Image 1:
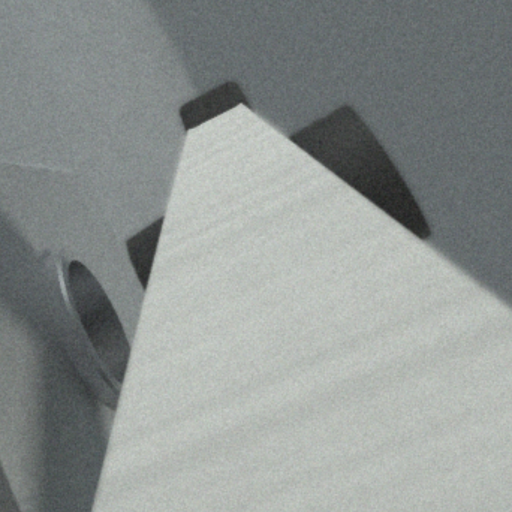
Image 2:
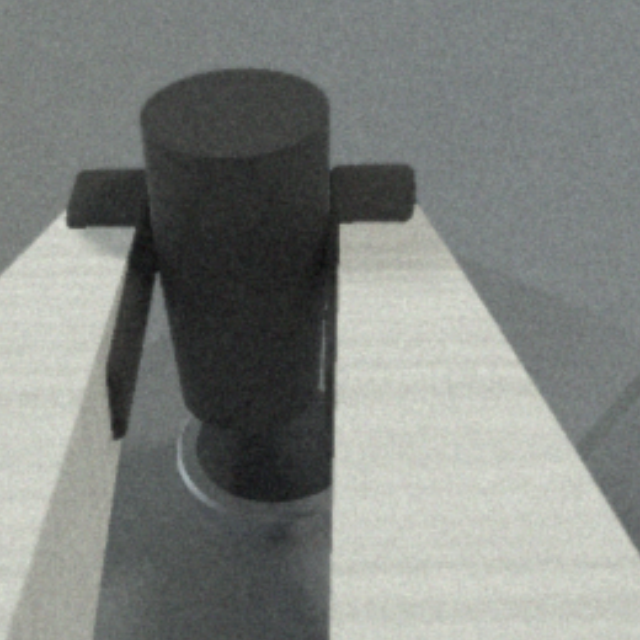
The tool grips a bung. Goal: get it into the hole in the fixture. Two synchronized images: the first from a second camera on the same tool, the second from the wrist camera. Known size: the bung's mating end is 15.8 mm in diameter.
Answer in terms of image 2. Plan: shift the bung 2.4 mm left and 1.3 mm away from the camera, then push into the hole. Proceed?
No. That move goes the wrong way. Tilt the bung's back end 4 degrees towards the camera, pivoting on its leading end. Shift the bung 2.4 mm right and 1.3 mm away from the camera. Then guide it straight in.
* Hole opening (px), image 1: x=102, y=321
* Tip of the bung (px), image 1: x=154, y=289
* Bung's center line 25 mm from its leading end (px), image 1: x=350, y=187
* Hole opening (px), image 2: x=278, y=440
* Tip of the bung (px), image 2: x=250, y=386
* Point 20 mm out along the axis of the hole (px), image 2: x=269, y=273
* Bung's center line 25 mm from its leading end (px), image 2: x=237, y=154
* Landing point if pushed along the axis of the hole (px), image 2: x=254, y=452
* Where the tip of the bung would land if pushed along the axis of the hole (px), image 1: x=93, y=317
